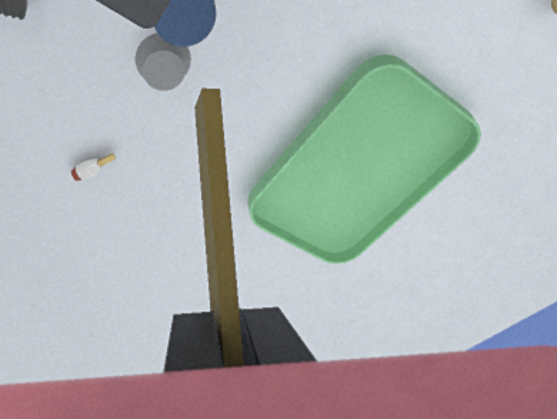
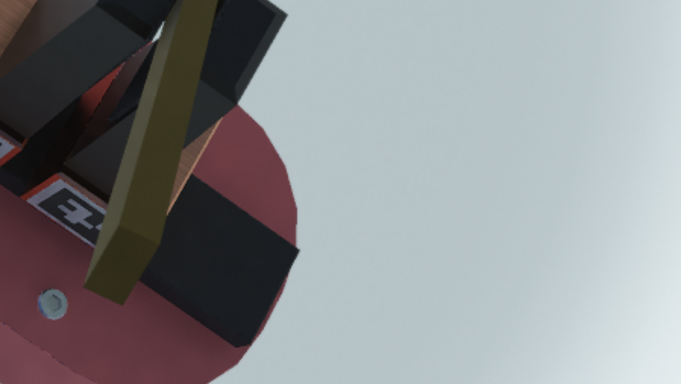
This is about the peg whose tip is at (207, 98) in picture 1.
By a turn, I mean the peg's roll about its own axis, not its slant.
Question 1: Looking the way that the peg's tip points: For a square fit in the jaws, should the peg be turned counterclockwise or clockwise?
counterclockwise
